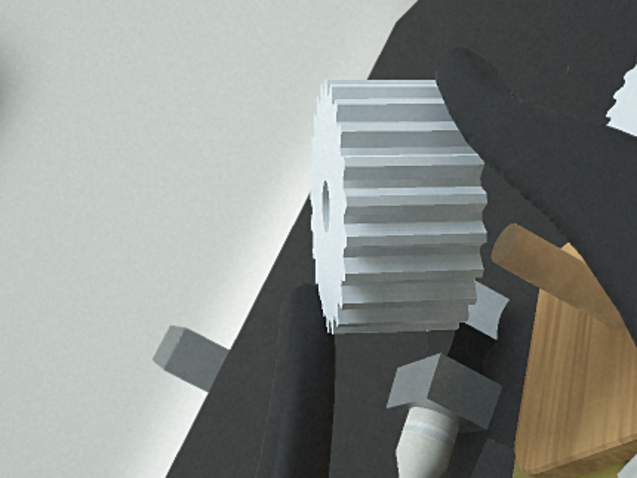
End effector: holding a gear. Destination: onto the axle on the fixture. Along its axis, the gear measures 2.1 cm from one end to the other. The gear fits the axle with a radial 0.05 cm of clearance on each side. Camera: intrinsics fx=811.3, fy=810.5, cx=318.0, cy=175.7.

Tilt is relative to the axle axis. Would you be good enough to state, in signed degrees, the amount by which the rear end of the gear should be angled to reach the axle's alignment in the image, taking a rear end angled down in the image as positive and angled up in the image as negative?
-30°
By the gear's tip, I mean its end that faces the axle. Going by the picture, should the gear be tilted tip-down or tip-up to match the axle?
tip-down
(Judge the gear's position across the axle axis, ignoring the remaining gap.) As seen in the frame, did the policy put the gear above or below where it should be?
Above
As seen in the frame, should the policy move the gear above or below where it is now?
Below
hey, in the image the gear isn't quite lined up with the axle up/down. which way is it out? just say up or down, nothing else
up
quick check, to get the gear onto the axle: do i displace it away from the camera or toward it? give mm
away from the camera, 1.1 mm
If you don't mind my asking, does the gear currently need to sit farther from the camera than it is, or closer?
farther
